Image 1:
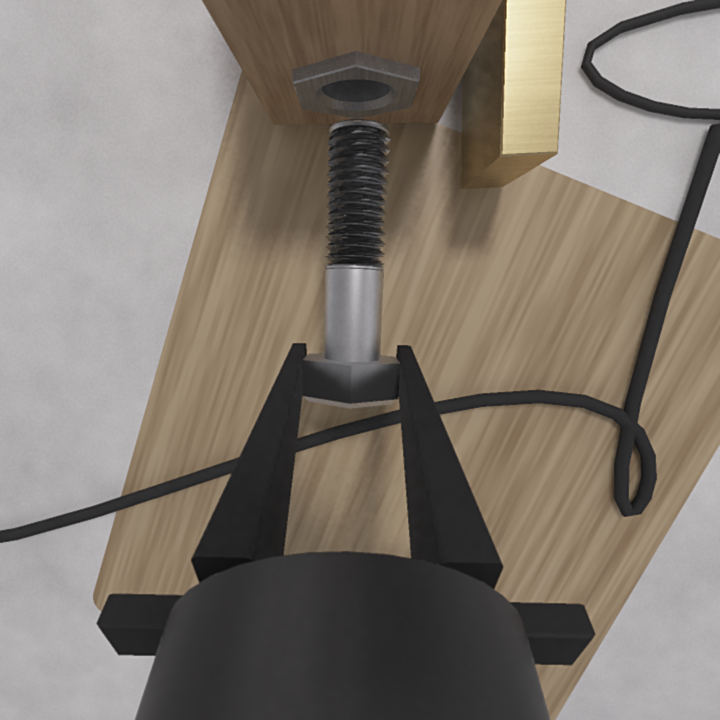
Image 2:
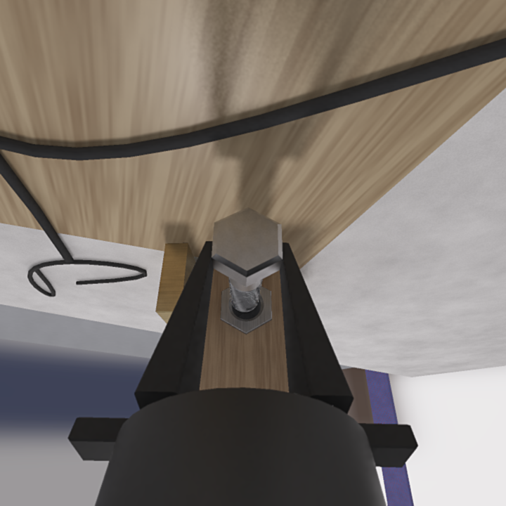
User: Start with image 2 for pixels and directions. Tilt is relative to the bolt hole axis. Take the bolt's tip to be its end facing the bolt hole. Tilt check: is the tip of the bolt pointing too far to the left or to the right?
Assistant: left
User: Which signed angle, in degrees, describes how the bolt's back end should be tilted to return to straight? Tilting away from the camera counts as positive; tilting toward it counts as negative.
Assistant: +4°
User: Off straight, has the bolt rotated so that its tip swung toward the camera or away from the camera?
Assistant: Away from the camera
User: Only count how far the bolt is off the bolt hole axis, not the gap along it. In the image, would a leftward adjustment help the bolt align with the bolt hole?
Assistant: No
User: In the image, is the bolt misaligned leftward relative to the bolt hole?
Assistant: Yes
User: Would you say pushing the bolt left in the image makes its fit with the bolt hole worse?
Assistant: Yes
